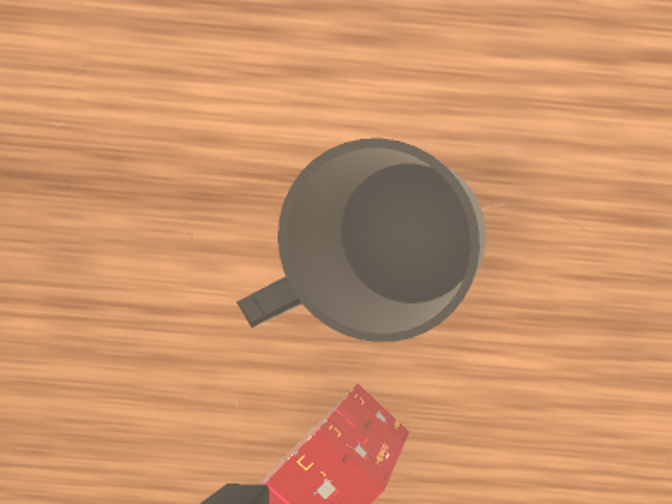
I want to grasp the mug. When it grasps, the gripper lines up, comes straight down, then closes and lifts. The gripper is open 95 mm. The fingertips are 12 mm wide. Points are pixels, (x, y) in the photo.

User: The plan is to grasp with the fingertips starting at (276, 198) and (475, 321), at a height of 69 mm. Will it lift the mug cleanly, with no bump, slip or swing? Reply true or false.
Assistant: true
